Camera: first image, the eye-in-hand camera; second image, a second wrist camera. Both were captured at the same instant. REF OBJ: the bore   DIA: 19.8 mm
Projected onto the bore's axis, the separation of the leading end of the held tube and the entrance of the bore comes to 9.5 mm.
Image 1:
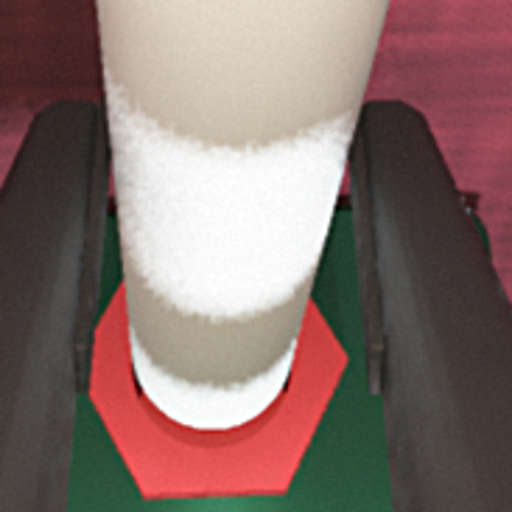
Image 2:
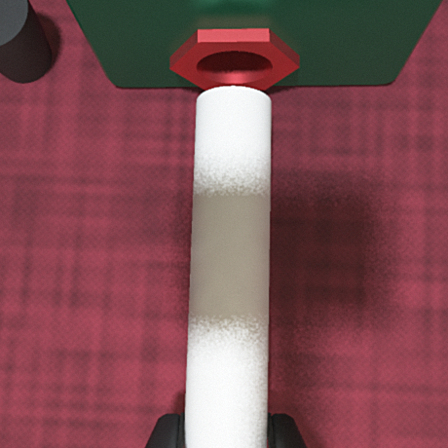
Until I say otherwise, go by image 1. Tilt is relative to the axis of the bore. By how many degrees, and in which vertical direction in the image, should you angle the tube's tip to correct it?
3° down

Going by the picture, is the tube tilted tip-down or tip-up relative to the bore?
tip-up

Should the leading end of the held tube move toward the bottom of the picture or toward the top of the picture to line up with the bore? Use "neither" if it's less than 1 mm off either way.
neither

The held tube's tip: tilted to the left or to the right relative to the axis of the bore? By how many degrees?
Left, 1 degree
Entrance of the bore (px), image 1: (211, 362)
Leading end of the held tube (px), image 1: (212, 340)
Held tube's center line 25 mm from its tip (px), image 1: (216, 291)
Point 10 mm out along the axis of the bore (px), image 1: (211, 340)
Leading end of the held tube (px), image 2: (233, 103)
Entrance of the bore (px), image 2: (234, 68)
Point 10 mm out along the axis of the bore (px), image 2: (234, 105)
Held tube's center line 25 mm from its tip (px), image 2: (231, 197)
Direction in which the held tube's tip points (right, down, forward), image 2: [0.03, -0.98, 0.19]
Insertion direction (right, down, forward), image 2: [0.00, -0.99, 0.13]
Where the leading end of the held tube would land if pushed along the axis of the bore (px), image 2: (233, 68)
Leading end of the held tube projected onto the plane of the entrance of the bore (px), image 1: (212, 361)

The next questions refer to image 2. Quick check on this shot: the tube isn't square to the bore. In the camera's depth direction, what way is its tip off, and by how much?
Away from the camera, 3°

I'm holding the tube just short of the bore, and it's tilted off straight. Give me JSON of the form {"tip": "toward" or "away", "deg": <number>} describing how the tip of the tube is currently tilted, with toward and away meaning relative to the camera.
{"tip": "away", "deg": 3}
